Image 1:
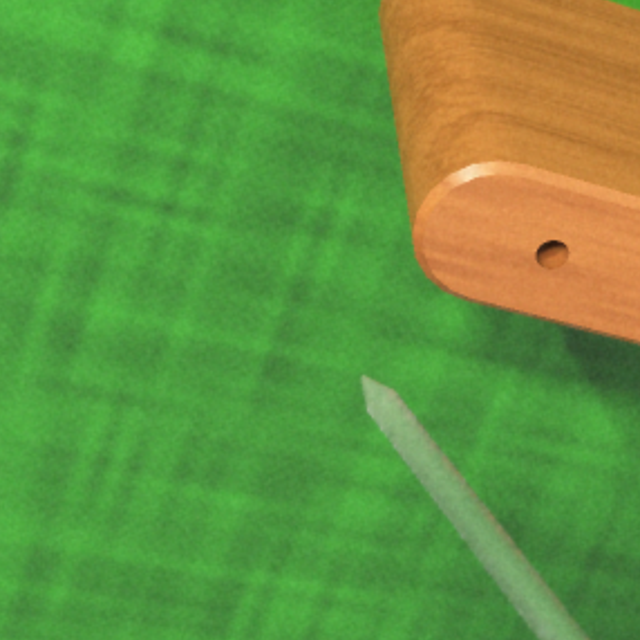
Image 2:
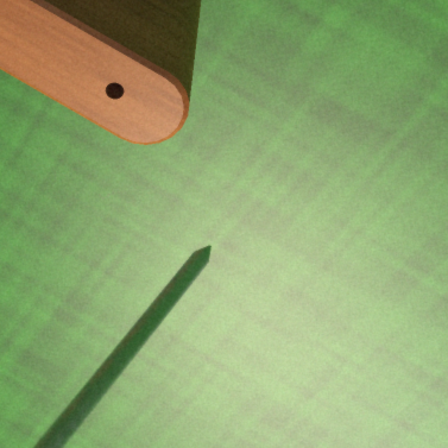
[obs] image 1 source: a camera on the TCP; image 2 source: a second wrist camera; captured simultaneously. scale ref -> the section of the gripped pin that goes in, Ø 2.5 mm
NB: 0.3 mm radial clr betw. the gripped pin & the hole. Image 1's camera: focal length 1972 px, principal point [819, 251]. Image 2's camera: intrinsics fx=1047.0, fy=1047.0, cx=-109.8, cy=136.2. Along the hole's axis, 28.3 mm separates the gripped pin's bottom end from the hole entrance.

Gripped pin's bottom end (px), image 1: [363, 377]
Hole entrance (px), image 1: [552, 254]
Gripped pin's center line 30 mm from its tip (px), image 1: [541, 609]
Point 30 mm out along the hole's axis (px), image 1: [603, 448]
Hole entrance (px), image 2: [114, 90]
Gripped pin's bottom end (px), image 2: [210, 246]
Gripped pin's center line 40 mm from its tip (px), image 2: [84, 402]
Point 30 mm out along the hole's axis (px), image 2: [91, 182]
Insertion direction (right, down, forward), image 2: [0.29, -0.47, 0.84]
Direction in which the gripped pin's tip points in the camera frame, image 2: [0.58, -0.38, 0.72]
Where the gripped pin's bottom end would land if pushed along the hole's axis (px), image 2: [215, 151]
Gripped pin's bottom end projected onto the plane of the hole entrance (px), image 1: [345, 195]
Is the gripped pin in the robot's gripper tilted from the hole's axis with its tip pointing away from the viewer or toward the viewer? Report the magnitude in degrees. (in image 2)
Away, 1.2 degrees
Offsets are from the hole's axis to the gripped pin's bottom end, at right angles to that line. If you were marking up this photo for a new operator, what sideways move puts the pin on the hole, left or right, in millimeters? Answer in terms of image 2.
Left, 17.6 mm
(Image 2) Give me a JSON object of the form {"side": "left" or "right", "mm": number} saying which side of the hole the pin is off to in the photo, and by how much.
{"side": "right", "mm": 17.6}
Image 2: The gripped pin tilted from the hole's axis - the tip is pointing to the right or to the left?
Right
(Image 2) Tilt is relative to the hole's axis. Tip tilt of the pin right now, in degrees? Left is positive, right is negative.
-18.9°
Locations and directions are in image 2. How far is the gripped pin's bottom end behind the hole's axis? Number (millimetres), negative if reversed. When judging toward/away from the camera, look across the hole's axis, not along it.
8.6
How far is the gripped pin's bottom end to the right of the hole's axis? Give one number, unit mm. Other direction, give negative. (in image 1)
-16.9
